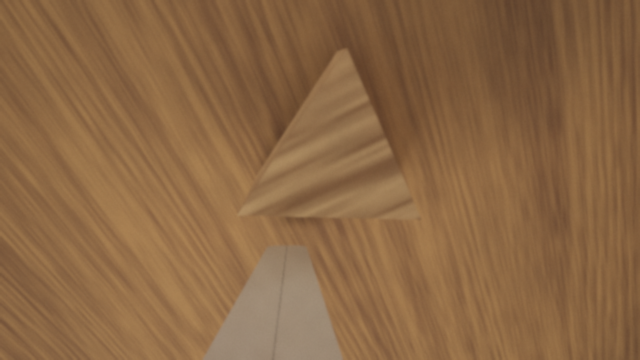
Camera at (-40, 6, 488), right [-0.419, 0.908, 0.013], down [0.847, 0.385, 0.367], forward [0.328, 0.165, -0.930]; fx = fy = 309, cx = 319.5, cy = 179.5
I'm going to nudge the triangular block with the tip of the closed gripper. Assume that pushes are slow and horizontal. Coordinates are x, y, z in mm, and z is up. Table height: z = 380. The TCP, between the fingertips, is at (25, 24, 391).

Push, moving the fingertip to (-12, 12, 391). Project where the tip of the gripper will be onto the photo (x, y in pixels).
(295, 150)

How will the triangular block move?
It slides, and turns clockwise by about 20° (seen from above).
